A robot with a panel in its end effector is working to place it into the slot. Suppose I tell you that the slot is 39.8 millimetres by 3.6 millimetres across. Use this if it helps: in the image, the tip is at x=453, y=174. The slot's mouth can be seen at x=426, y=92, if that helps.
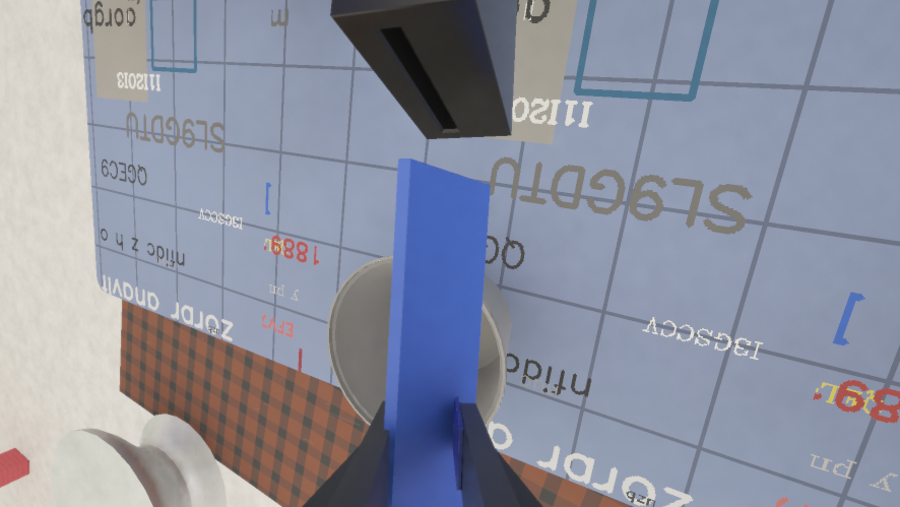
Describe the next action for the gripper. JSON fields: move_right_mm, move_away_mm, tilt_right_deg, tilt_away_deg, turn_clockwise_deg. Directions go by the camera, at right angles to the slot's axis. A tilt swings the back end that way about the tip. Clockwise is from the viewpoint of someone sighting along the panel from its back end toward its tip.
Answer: {"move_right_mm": -6.6, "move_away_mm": -0.1, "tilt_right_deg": 0, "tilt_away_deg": -10, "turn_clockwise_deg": 10}
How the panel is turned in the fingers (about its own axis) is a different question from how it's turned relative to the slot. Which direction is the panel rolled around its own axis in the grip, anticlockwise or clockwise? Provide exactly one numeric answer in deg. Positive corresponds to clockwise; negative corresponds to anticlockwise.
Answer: -27
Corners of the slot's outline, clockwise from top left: x=378, y=32, x=399, y=29, x=457, y=131, x=443, y=131
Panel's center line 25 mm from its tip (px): x=446, y=295
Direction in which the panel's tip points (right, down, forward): [0.06, -1.00, -0.07]
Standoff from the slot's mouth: 16.9 mm
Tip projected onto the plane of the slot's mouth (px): x=458, y=95
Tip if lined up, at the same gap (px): x=421, y=171
